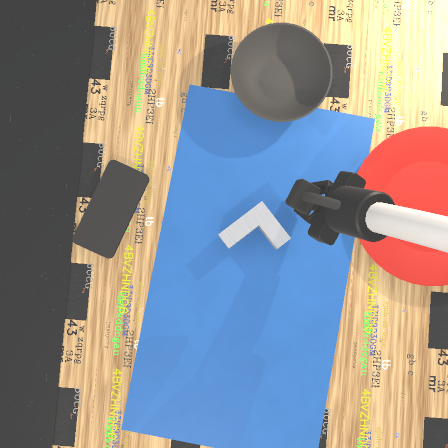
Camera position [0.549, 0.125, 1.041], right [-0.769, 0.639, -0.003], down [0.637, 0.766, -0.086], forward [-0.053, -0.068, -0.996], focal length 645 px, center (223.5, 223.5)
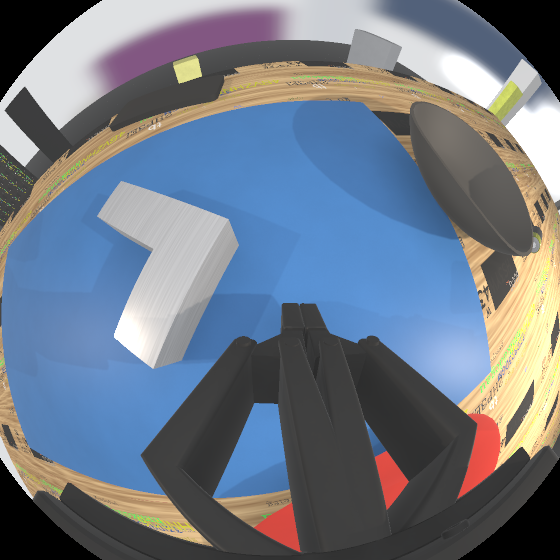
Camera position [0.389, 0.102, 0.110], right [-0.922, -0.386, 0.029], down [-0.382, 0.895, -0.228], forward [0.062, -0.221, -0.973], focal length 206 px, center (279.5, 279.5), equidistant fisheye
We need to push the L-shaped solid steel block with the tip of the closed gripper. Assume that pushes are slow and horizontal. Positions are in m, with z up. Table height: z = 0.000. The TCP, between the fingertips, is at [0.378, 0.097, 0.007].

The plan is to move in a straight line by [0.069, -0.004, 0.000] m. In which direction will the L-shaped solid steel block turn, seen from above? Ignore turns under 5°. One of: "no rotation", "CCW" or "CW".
no rotation
